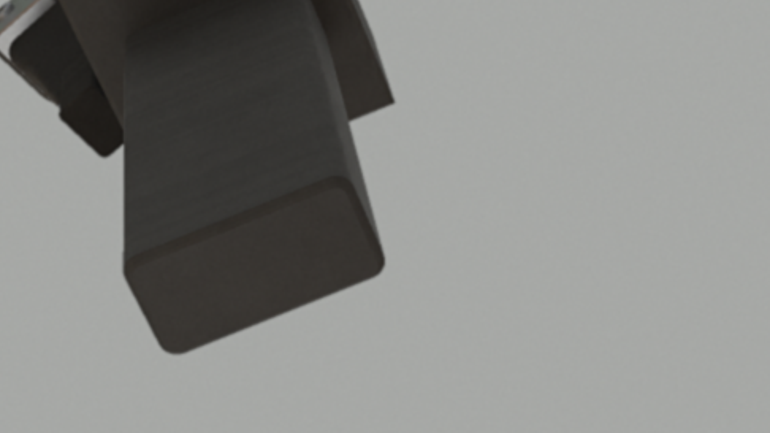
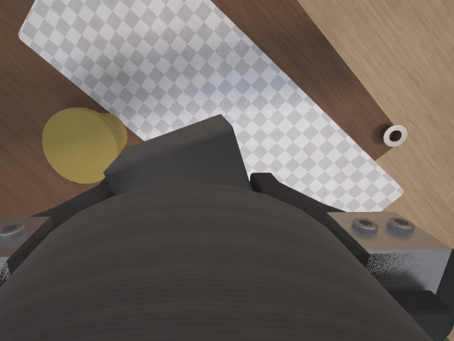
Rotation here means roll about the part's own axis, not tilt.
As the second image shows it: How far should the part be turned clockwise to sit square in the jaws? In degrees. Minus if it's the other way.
19

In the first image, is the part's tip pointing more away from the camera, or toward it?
toward
